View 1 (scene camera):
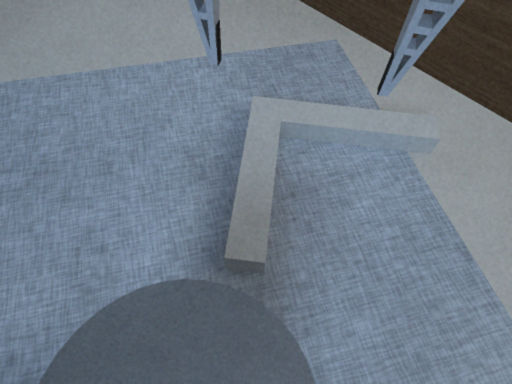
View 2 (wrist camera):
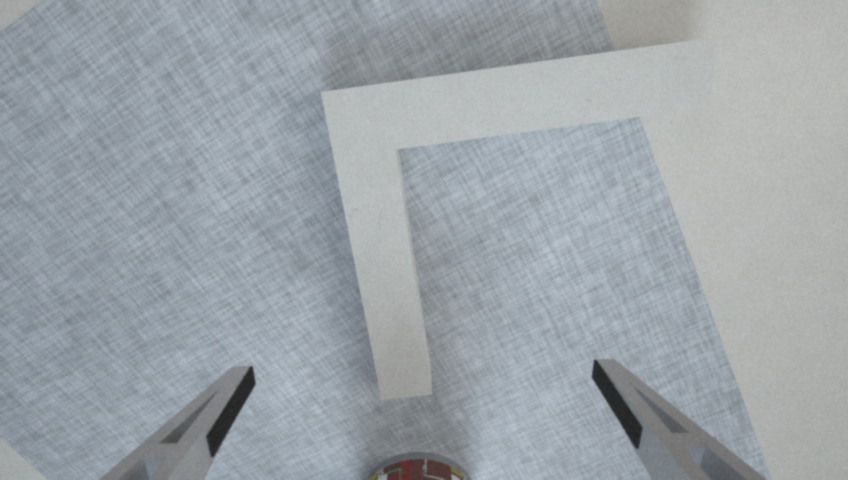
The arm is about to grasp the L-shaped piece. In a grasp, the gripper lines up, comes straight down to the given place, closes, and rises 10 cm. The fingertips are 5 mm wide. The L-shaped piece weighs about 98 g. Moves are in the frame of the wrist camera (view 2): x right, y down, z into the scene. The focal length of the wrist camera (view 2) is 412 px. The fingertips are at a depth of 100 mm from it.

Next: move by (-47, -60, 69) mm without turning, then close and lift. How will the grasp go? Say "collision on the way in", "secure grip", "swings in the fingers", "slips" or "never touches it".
secure grip

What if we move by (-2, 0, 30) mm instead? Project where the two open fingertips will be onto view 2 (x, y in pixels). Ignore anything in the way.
(287, 344) and (547, 339)

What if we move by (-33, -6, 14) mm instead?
(158, 336) and (453, 331)

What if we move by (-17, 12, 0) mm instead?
(185, 424) and (523, 417)

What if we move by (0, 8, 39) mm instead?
(301, 362) and (545, 357)

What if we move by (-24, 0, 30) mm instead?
(216, 344) and (477, 339)

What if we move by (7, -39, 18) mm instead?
(304, 216) and (589, 211)

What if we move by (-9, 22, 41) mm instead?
(277, 401) and (517, 396)
